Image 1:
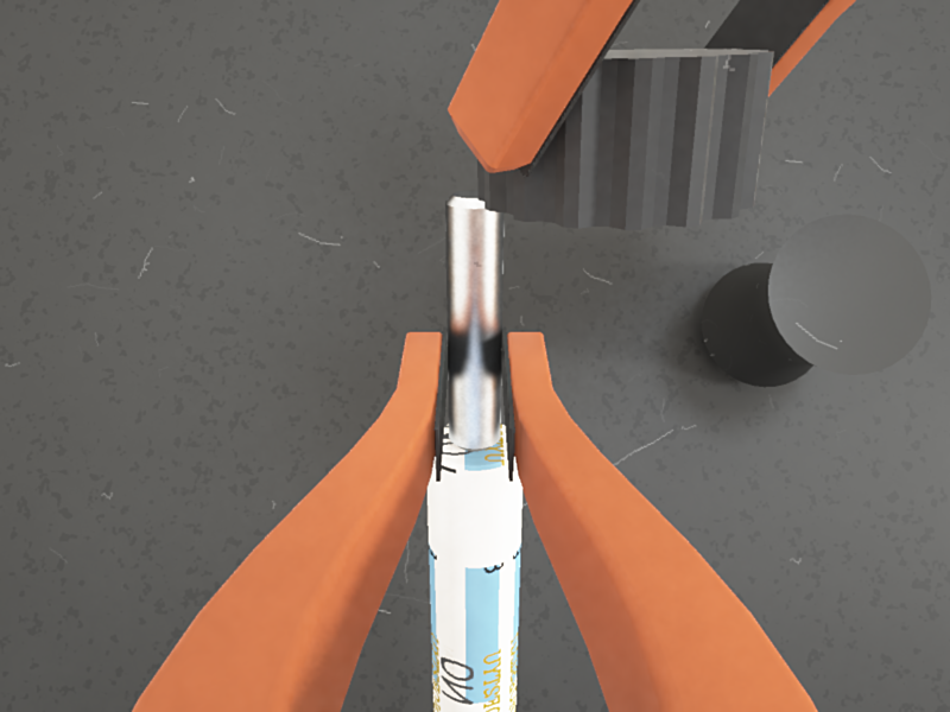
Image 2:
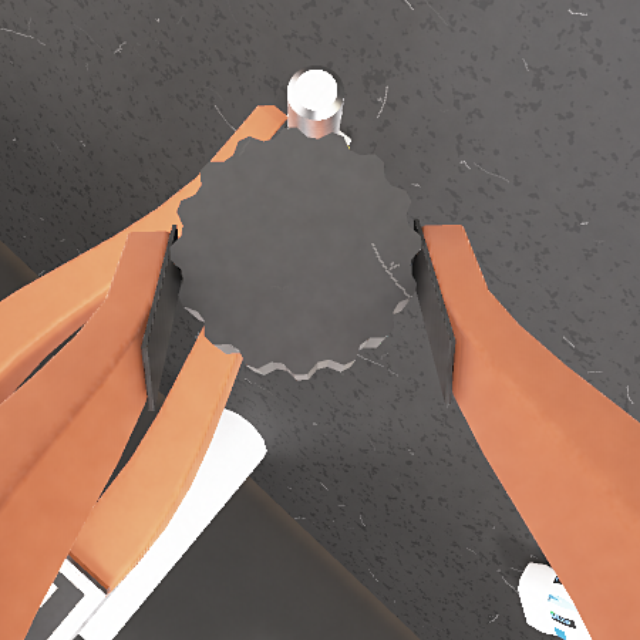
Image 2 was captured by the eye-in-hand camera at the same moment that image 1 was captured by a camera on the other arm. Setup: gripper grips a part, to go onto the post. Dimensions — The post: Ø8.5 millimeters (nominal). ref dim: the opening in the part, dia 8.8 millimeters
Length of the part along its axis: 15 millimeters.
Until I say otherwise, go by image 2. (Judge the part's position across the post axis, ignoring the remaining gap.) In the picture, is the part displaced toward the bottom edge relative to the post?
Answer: Yes

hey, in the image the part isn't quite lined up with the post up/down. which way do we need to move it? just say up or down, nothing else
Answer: up

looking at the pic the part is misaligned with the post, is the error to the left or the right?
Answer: to the left

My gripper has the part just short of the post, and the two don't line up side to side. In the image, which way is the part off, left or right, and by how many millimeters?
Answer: Left, 2.7 mm

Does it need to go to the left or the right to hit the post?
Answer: right
